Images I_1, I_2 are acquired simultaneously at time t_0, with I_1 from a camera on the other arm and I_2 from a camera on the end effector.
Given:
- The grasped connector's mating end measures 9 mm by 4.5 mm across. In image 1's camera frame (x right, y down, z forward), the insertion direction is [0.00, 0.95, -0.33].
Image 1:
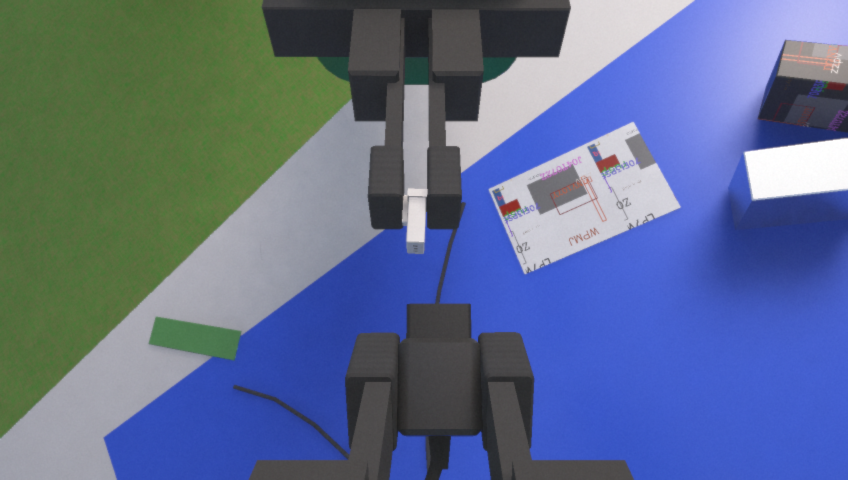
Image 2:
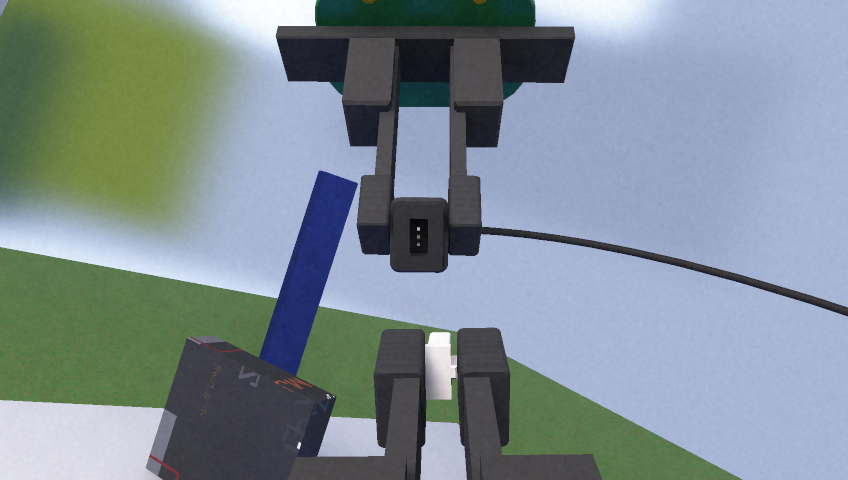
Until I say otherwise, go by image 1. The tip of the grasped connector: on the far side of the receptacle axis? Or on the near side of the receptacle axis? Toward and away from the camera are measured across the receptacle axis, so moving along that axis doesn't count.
far side
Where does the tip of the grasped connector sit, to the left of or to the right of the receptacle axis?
left
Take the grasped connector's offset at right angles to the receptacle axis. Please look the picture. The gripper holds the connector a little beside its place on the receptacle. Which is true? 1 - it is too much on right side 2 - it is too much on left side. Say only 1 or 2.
2
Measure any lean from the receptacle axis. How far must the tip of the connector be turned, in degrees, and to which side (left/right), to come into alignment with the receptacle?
2 degrees, right
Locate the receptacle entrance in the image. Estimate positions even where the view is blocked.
(438, 312)
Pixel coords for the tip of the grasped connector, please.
(415, 248)
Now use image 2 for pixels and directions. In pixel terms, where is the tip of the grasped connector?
(440, 352)
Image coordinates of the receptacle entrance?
(418, 237)
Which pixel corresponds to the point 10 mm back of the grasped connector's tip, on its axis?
(438, 366)
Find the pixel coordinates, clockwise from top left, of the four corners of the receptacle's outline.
(408, 218), (428, 218), (427, 255), (408, 255)
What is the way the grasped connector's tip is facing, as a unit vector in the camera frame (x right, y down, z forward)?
[0.06, -0.09, 0.99]
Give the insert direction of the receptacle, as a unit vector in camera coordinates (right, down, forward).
[0.02, -0.08, 1.00]
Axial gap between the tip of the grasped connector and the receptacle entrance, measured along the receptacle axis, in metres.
0.0217 m
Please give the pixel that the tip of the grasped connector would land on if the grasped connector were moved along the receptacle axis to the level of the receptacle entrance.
(440, 329)
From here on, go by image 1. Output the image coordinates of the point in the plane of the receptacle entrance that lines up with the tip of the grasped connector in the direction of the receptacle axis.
(414, 333)
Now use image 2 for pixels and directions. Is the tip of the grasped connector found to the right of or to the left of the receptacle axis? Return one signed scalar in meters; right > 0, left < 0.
+0.0056
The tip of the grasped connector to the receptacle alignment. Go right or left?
left
